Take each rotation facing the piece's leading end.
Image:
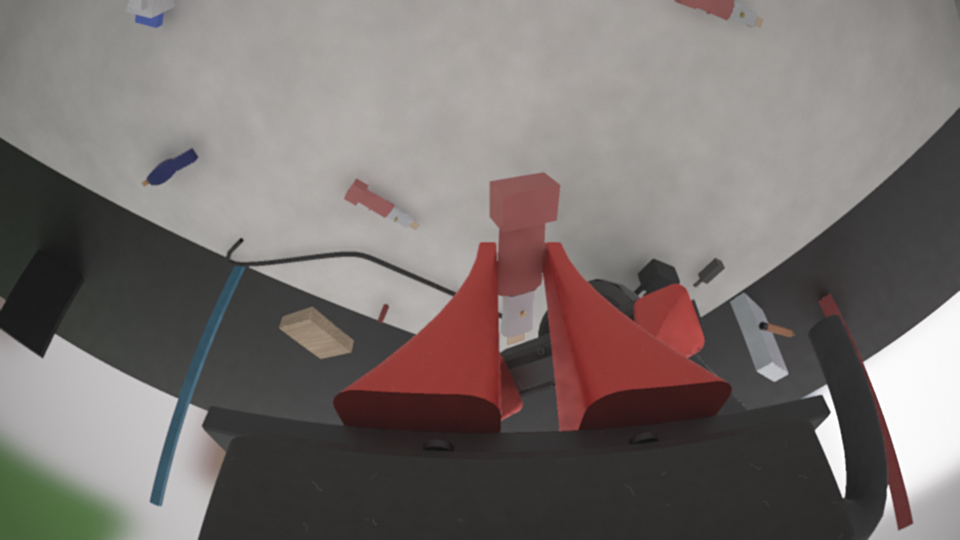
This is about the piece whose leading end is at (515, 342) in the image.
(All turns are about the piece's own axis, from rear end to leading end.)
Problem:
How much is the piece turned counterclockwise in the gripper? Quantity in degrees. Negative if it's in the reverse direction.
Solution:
-23
